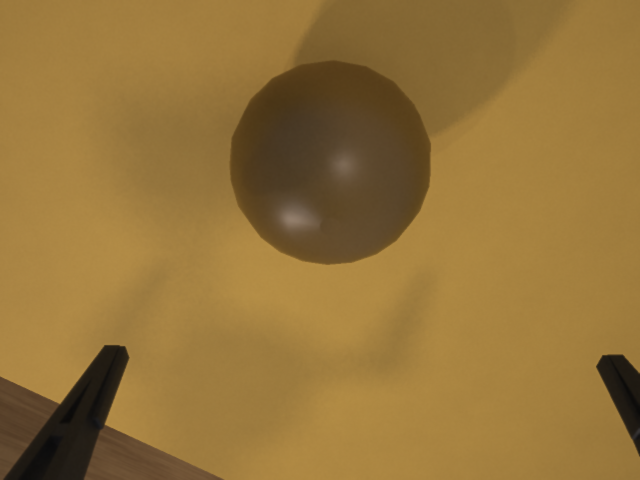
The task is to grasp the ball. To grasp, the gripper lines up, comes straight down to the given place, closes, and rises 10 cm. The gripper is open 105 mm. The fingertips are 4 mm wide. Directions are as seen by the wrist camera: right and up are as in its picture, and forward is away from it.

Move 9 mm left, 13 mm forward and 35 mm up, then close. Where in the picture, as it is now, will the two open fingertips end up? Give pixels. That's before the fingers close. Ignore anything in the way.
(112, 197) and (533, 205)

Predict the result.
It slips out as the fingers close.

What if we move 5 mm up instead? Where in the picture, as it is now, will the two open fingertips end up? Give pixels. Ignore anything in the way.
(127, 326) and (598, 335)

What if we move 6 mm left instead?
(101, 351) and (572, 360)
